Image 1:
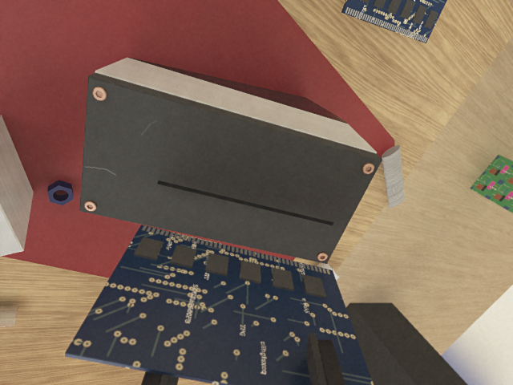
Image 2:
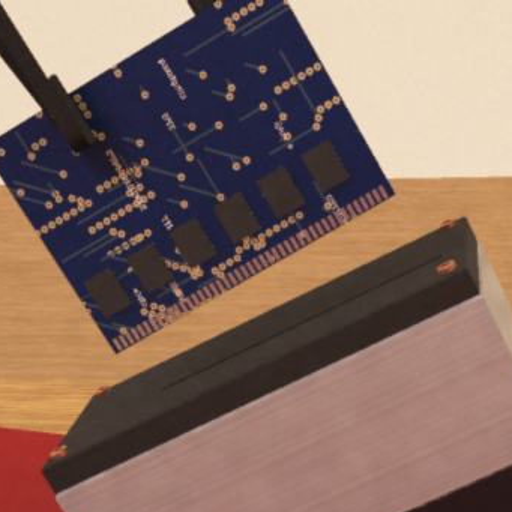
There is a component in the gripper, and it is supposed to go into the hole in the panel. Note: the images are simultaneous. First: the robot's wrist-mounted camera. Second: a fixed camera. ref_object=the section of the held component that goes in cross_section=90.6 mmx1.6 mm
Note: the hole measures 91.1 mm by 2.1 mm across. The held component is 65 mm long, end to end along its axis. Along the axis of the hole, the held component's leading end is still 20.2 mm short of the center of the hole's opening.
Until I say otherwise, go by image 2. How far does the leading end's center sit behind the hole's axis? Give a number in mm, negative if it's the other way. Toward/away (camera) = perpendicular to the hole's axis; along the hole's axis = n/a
-12.2
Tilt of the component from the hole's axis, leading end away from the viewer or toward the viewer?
Toward
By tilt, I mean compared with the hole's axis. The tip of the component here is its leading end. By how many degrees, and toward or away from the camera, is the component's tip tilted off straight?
3.8 degrees, toward the camera.
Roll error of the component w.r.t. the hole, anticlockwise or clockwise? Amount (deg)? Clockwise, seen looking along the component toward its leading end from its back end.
0.9° anticlockwise
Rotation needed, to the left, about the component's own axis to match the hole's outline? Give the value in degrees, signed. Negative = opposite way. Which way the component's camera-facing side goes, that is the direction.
0.9
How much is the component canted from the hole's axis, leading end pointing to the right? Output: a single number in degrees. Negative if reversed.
2.7
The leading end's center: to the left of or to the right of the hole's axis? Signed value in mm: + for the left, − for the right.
4.7
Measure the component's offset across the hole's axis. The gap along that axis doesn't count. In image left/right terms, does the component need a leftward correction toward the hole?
No
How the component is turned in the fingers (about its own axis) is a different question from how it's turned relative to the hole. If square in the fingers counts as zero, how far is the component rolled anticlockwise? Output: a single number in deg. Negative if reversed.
-15.9
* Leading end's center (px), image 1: (239, 249)
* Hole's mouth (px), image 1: (249, 204)
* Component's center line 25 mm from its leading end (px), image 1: (237, 287)
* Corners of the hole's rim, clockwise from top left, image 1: (162, 181), (331, 221), (329, 224), (161, 184)
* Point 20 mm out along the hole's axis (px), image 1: (251, 227)
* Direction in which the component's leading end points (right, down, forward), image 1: [0.00, -0.42, 0.91]
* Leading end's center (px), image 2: (253, 275)
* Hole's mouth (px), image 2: (298, 324)
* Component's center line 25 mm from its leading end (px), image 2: (204, 195)
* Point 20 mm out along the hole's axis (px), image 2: (265, 262)
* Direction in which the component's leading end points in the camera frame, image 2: [0.49, 0.82, 0.31]
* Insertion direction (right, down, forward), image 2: [0.43, 0.82, 0.37]
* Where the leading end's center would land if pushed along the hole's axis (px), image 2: (288, 339)
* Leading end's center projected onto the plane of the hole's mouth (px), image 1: (239, 224)
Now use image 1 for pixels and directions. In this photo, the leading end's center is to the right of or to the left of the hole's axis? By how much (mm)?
6.0 mm left
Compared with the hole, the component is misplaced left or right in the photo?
Left
